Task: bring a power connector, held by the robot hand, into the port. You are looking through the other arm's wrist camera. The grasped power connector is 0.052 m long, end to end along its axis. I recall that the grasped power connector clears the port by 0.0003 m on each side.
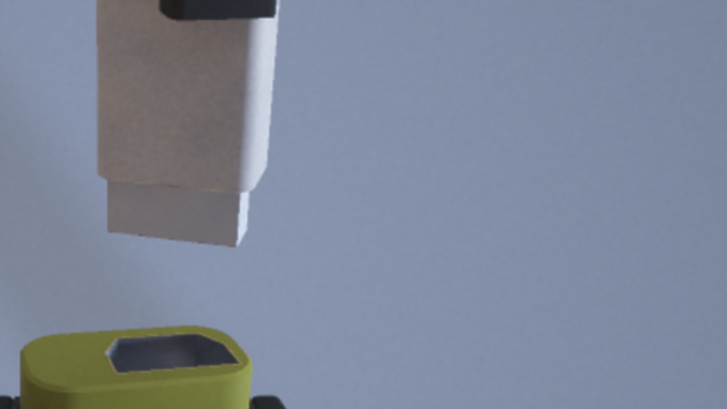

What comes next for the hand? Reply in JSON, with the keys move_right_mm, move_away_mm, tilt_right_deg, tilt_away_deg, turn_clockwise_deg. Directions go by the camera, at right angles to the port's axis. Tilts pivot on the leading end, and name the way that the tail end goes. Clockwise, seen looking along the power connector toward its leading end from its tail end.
{"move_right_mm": -1.0, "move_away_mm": 2.2, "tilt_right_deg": 1, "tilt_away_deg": 4, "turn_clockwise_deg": -31}
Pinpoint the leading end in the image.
(180, 226)
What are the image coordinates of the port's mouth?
(168, 351)
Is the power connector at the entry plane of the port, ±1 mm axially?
no
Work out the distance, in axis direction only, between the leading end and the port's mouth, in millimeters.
25.5
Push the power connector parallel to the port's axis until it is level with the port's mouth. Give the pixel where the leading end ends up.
(173, 356)
